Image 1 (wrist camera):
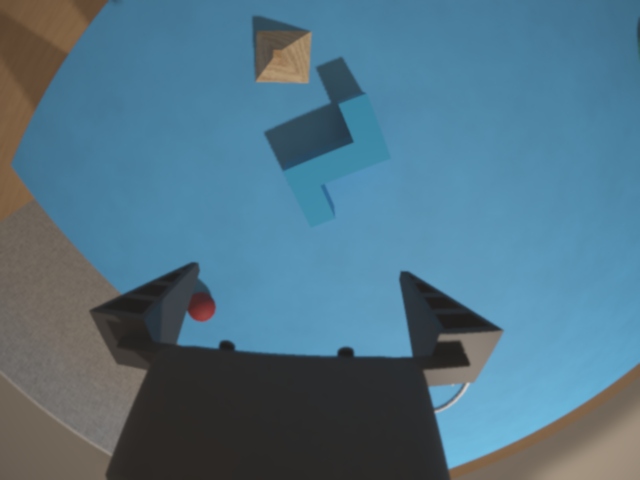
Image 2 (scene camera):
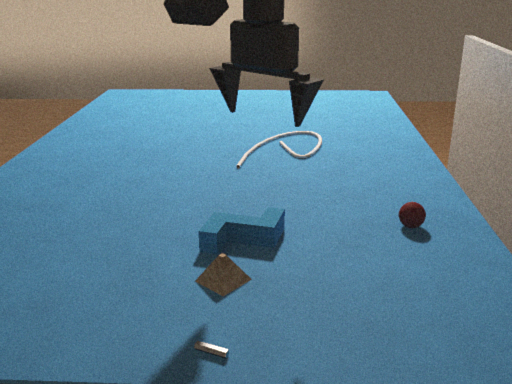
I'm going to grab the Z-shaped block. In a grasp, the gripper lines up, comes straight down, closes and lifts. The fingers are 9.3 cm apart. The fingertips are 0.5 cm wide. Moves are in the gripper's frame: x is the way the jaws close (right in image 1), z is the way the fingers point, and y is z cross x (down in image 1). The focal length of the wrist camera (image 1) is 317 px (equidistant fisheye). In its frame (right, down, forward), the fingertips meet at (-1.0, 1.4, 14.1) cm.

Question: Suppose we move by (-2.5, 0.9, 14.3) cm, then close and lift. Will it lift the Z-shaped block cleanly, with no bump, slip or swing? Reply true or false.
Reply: true

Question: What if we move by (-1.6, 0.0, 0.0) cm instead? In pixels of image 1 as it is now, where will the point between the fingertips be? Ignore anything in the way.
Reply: (262, 270)

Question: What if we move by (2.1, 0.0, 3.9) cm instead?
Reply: (340, 232)

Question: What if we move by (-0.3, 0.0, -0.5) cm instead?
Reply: (290, 278)

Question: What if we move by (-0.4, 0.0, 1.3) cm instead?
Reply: (292, 255)
